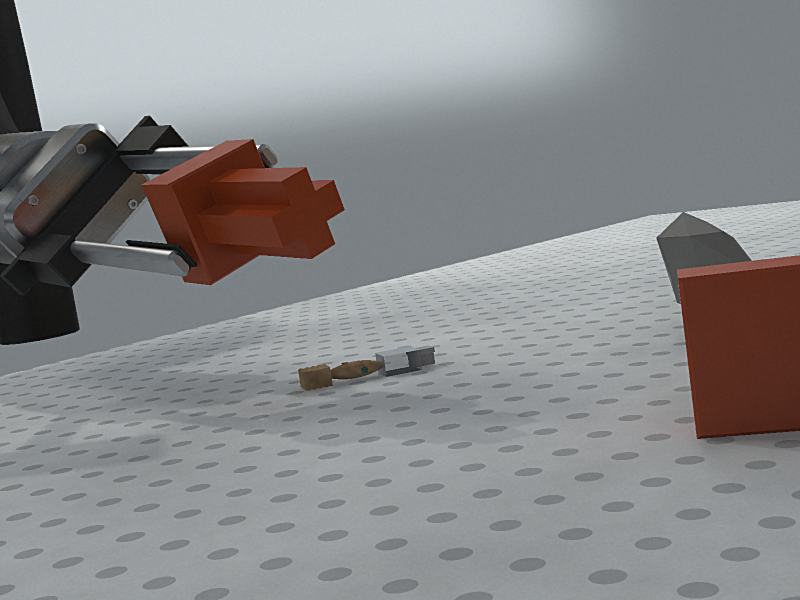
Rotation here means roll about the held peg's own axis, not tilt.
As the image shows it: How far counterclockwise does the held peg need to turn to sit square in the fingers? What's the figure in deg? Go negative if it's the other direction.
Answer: 20
